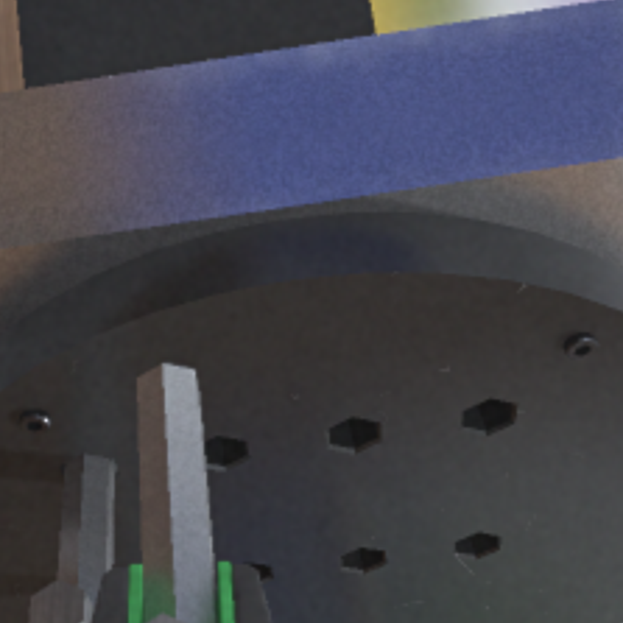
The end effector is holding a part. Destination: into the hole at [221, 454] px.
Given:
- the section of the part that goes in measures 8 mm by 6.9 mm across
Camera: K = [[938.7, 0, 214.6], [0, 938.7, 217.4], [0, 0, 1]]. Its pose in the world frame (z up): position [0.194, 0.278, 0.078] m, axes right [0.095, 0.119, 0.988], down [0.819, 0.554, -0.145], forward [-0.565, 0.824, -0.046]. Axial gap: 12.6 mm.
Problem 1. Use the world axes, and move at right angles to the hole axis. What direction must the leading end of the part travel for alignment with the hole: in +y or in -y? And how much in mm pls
33.8 mm +y
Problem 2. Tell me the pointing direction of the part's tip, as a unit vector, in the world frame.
[-0.98, 0.20, -0.02]
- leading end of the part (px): [168, 380]
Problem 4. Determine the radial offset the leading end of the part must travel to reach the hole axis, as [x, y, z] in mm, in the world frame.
[8.6, 33.8, 2.6]
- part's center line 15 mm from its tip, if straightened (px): [171, 488]
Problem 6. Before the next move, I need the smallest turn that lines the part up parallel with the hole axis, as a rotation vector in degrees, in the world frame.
[0, 1, -2]
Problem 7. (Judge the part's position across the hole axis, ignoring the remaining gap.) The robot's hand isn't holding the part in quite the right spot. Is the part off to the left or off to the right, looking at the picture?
It's off to the left.
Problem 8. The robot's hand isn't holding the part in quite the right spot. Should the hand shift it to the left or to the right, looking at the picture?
It should shift it to the right.
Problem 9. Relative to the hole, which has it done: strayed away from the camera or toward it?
toward
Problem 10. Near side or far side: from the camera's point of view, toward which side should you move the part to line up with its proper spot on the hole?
Far side
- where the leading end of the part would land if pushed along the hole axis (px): [165, 304]
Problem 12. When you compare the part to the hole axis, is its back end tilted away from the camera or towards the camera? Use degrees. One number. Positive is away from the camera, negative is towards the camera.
+2
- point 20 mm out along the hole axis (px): [230, 575]
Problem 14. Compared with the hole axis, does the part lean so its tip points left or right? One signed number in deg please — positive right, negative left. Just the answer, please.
-1
